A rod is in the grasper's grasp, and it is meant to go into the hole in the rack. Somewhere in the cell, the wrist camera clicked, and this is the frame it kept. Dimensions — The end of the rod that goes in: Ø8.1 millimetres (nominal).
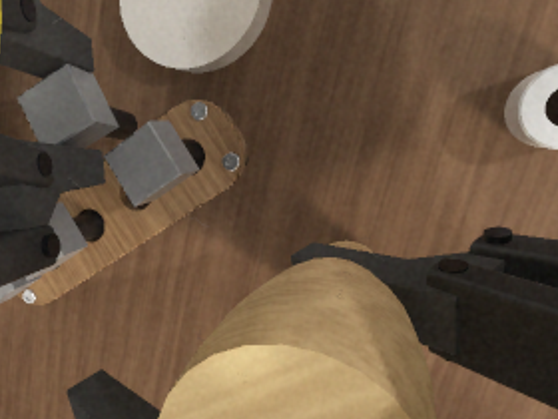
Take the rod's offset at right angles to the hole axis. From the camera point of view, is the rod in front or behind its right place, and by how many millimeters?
In front, 1.3 mm

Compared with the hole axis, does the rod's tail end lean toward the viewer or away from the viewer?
toward

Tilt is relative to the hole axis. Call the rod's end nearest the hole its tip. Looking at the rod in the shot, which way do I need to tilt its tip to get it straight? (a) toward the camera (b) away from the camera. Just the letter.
a

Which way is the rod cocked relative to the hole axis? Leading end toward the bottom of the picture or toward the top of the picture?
down

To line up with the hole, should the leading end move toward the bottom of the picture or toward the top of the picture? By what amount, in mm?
20.0 mm down

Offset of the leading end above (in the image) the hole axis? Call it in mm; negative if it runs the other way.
20.0
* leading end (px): [124, 125]
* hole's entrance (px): [135, 193]
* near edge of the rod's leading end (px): [137, 123]
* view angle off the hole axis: 24°
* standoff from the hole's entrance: 4.8 mm
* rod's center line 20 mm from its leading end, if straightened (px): [92, 126]
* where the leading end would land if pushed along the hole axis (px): [131, 125]
